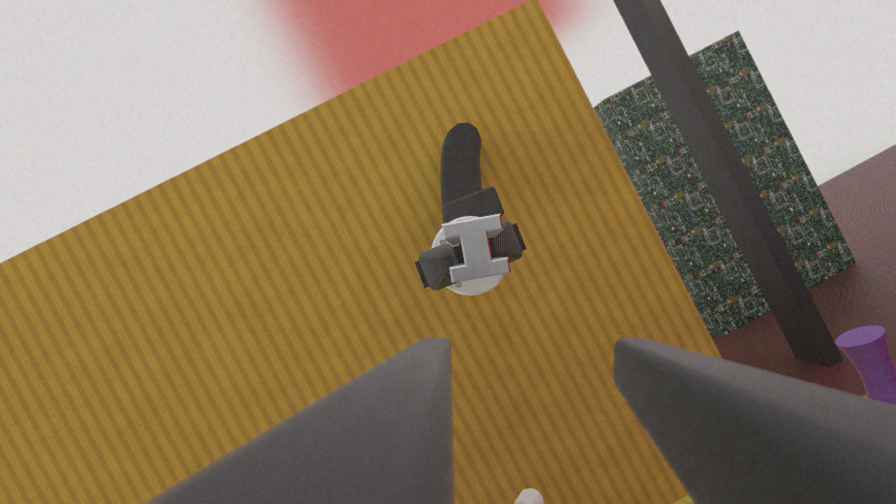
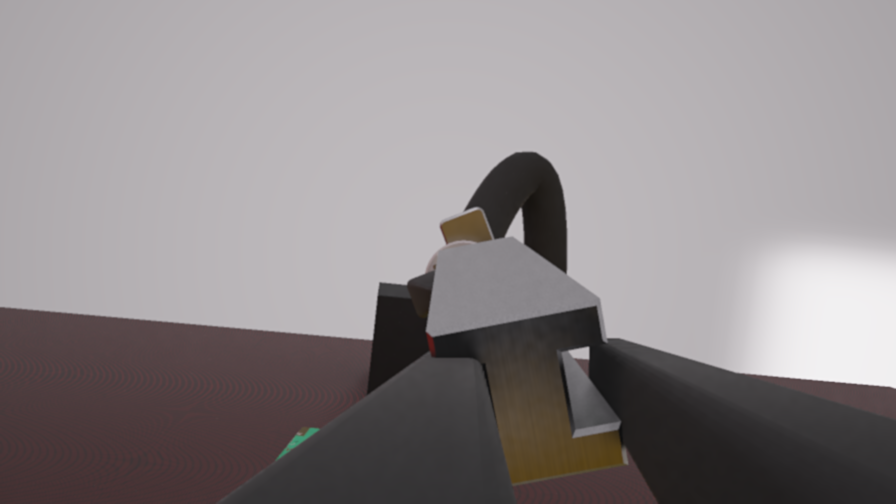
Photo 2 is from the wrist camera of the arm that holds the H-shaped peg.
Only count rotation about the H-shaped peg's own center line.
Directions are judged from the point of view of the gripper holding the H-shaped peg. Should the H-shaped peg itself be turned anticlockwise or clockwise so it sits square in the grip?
Clockwise
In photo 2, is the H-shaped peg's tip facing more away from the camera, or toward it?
Away
